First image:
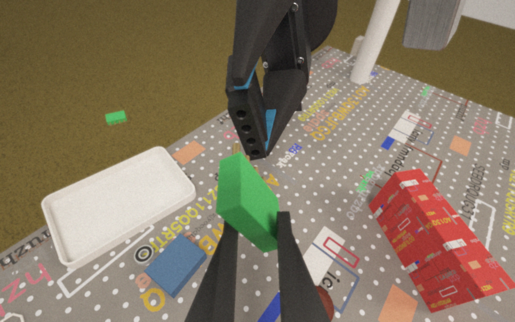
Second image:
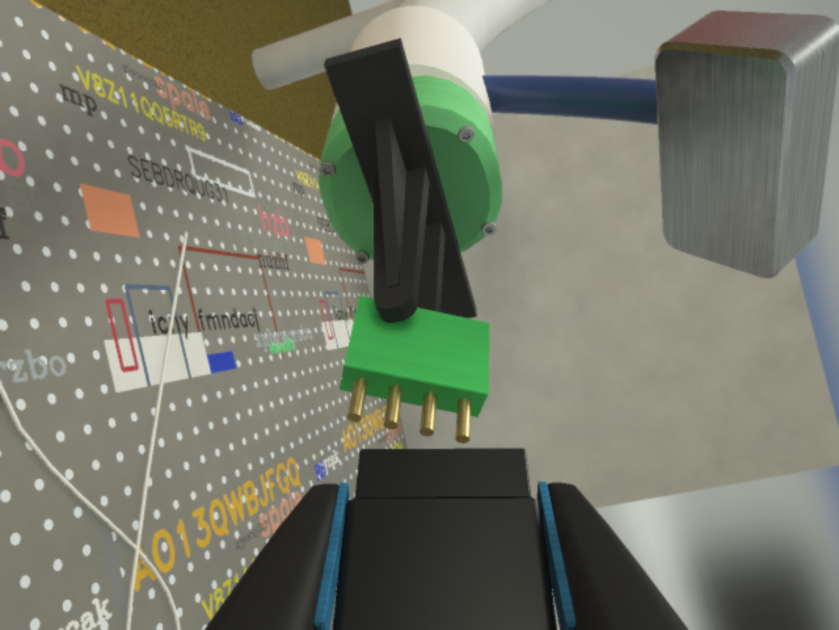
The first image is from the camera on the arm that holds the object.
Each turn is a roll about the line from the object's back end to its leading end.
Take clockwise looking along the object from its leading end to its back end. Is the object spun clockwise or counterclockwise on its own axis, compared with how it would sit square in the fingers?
clockwise
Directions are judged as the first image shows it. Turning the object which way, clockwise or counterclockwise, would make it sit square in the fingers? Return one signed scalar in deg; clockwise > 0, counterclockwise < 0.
+28
